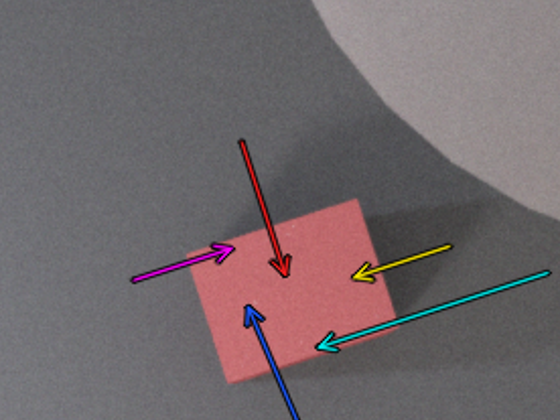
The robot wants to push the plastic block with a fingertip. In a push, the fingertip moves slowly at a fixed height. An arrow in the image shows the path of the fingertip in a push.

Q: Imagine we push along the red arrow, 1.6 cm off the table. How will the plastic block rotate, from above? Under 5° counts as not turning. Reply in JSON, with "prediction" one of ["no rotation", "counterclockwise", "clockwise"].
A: {"prediction": "no rotation"}
